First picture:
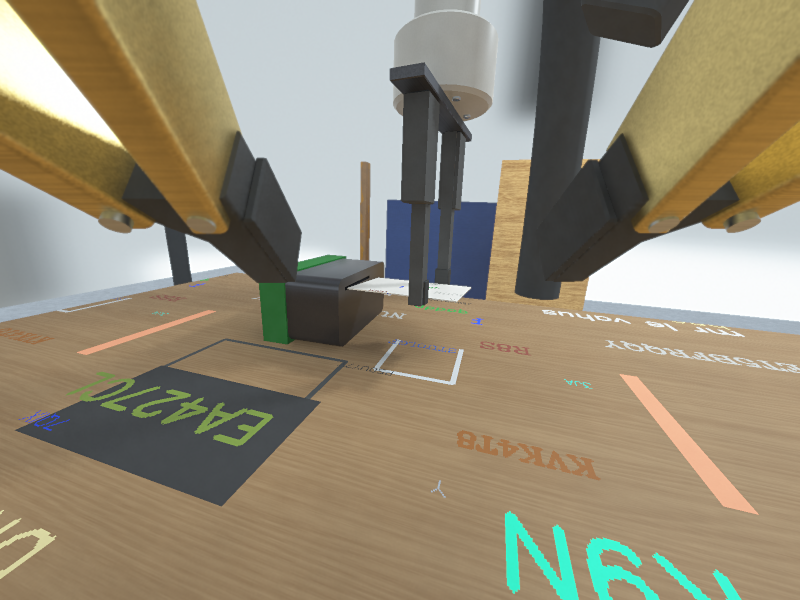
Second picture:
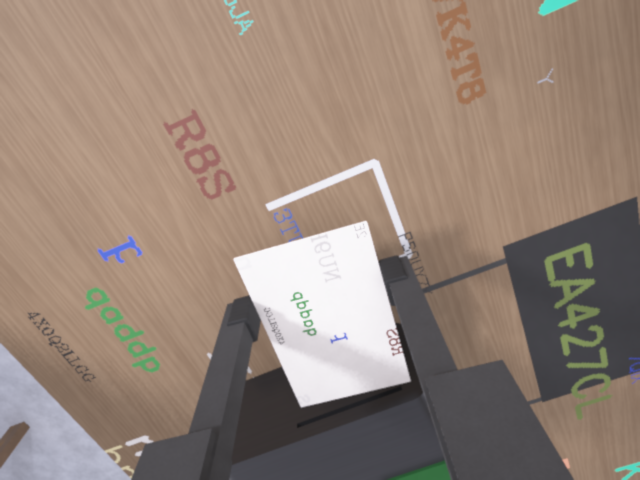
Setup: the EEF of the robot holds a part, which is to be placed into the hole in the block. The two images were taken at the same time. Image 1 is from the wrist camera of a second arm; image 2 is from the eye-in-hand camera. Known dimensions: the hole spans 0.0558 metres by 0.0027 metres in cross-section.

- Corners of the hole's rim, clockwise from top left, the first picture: (345, 287), (369, 275), (369, 277), (345, 290)
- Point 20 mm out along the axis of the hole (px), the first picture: (380, 284)
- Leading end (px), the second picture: (355, 394)
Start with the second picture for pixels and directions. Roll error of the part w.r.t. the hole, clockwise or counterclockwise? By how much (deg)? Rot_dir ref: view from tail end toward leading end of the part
Clockwise, 1°
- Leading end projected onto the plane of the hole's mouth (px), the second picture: (361, 405)
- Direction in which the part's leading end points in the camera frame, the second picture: [0.29, 0.85, 0.43]
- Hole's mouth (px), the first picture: (358, 282)
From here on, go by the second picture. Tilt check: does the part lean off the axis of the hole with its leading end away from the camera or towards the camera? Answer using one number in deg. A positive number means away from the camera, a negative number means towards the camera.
3
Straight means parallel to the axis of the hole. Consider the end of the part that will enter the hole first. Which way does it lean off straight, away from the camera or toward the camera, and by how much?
Away from the camera, 3°
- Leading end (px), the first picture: (364, 282)
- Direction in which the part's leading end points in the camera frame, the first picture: [-0.92, -0.12, 0.37]
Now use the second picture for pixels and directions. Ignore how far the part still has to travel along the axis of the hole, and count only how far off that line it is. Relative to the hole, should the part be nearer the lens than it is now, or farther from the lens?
Farther
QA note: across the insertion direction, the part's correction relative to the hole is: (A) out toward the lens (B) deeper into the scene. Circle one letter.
B
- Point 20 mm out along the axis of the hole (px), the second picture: (331, 379)
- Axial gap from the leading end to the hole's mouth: 8.0 mm
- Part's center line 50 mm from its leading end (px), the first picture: (419, 288)
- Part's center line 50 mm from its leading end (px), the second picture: (325, 312)
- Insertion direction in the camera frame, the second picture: [0.42, 0.82, 0.40]
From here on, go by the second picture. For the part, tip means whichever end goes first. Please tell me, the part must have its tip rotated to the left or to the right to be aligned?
To the right.
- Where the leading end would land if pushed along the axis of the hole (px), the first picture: (355, 281)
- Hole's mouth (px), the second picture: (348, 407)
